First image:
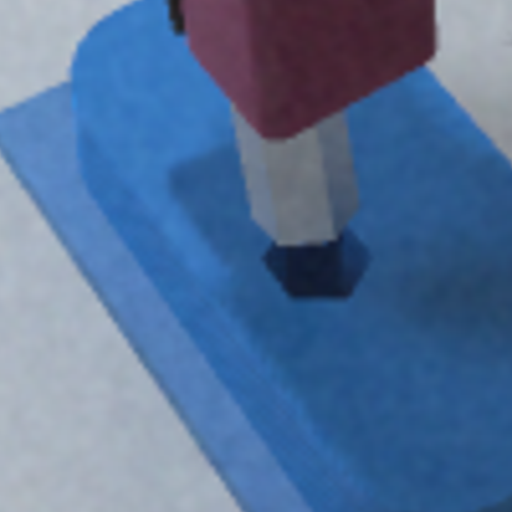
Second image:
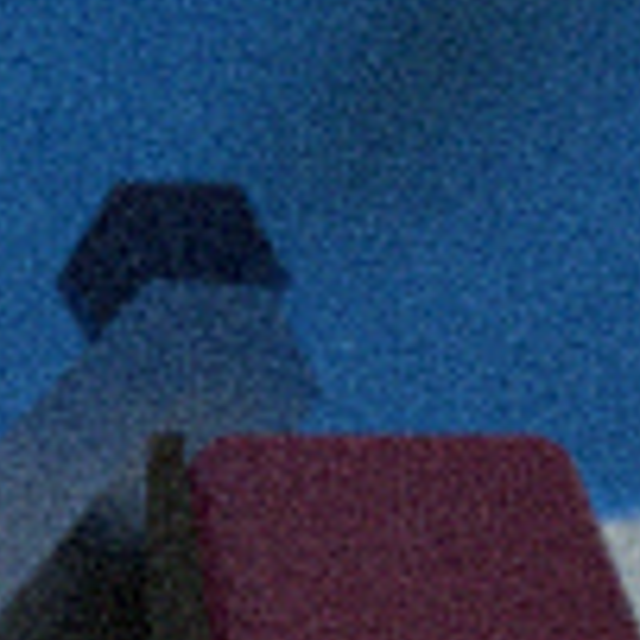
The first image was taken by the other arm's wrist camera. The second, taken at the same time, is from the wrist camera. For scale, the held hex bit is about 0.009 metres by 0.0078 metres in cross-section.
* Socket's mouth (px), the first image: [317, 258]
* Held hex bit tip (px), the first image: [307, 217]
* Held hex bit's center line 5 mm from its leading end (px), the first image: [298, 171]
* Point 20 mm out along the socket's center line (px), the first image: [321, 115]
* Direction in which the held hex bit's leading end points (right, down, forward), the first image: [0.19, 0.83, 0.53]
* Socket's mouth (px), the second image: [173, 283]
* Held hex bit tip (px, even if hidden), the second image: [210, 379]
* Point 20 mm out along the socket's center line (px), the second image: [217, 420]
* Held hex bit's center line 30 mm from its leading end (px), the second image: [20, 614]
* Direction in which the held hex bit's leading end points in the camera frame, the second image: [0.25, -0.30, 0.92]
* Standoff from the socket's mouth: 8.3 mm
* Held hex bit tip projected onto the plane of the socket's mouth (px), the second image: [192, 325]
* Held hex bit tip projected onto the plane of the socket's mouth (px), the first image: [306, 274]
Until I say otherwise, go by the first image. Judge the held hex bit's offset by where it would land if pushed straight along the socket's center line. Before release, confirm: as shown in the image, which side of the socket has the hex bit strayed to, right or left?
Left
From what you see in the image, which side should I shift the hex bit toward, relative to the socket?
The right
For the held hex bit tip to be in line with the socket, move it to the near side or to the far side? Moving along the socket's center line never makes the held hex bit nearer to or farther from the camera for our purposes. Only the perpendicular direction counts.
Far side
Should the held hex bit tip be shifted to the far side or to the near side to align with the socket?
Far side
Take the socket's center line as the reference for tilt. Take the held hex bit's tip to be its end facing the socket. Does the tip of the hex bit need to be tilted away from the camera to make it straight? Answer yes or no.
yes
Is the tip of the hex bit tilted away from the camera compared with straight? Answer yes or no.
no
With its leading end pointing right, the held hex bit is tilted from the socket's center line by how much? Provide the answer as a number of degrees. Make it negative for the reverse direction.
9
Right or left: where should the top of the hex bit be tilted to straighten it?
right
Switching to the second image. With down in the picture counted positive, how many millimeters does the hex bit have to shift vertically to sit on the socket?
-1.7 mm
